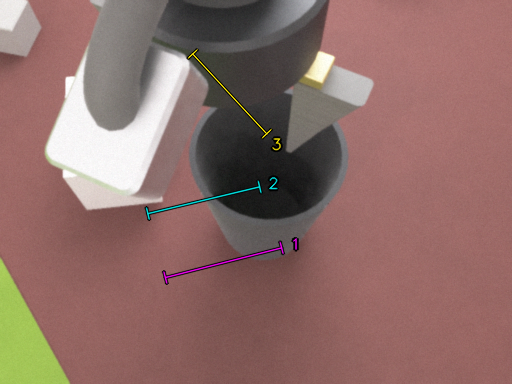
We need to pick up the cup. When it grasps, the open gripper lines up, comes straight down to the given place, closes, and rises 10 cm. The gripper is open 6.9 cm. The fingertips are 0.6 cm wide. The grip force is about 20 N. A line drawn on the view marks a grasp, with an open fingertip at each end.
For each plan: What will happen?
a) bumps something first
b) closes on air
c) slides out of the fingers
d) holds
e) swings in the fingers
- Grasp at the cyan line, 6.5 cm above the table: d
